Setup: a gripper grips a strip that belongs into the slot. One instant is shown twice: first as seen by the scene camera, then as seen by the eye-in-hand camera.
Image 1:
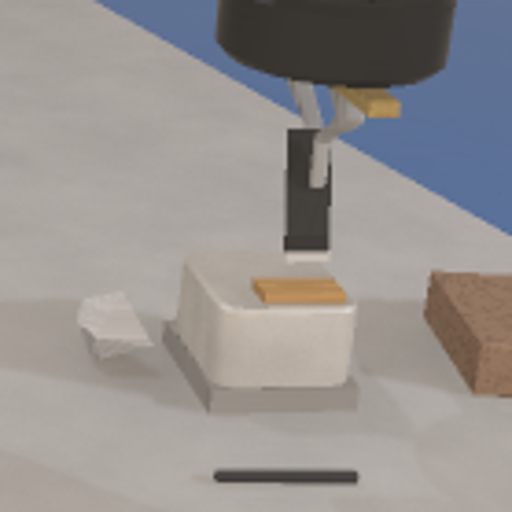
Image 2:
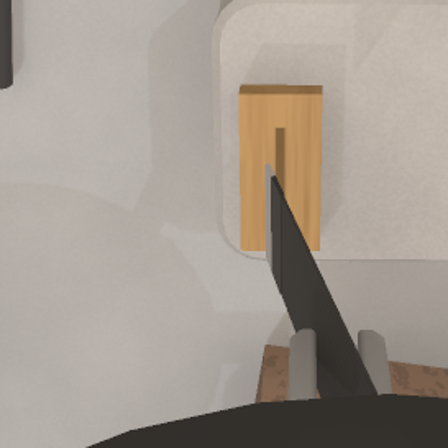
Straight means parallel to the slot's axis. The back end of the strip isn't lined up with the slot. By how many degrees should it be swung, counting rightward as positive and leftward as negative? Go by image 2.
-16°
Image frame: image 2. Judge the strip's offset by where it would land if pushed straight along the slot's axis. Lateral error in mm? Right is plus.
-2 mm
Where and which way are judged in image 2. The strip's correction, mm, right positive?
2 mm
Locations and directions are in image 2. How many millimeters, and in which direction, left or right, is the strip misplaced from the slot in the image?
2 mm, left
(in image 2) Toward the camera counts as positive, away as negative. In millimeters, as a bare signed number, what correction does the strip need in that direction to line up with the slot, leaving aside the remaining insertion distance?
1
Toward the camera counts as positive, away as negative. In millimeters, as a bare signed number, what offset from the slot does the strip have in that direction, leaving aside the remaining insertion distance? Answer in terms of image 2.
-1
